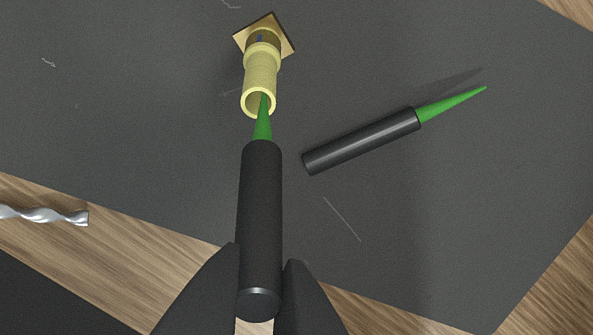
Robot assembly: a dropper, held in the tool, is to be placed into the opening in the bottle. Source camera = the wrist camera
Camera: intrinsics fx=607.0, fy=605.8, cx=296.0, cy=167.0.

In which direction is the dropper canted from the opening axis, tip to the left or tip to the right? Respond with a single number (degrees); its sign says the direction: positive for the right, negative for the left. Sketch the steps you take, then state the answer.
Tip at (264, 94)
50 mm back along its center line: (261, 167)
If it were straight, that would be at (259, 153)
The difference has a component of 2.7 px to the right
At about 2.86 px/mm, that's 2.7 / 2.86 = 0.9 mm
Its rear end leans asin(0.9 / 50) = 1° that way, so its tip points to the left
=> -1
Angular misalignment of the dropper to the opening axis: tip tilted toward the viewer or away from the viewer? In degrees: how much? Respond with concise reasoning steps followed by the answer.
If it were straight, the dropper would be seen about 24° from end-on
It's seen about 31° from end-on
Its rear end leans 31 - 24 = 7° away from the viewer, so its tip points toward the viewer
=> toward, 7 deg
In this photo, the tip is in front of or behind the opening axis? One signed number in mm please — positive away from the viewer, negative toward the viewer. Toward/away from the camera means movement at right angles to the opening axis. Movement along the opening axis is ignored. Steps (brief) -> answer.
Tip at (264, 94), opening at (258, 103)
Gap along the axis ≈ 4.5 mm
Pushed straight in, it lands at (264, 90)
Its miss has a component of 13.7 px toward the viewer
Scale that way ≈ 2.14 px/mm
Offset = 13.7 / 2.14 = 6.4 mm
=> -6.4
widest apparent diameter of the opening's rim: 27 px
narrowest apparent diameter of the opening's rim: 25 px
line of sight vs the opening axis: 25 deg
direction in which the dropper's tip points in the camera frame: [-0.02, -0.61, 0.79]
